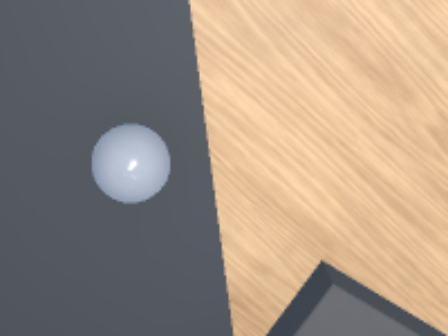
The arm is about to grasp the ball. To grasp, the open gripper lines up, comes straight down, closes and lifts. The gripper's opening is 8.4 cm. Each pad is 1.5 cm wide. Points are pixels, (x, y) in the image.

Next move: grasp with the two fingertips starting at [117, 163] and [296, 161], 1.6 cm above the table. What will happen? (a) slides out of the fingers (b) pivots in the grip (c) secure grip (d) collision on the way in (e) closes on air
d
